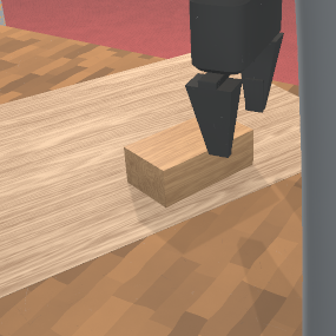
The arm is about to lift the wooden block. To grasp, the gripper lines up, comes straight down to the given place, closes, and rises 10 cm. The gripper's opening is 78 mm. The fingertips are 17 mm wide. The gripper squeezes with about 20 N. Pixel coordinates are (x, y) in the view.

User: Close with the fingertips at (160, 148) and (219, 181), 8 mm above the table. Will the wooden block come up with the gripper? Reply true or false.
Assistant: true
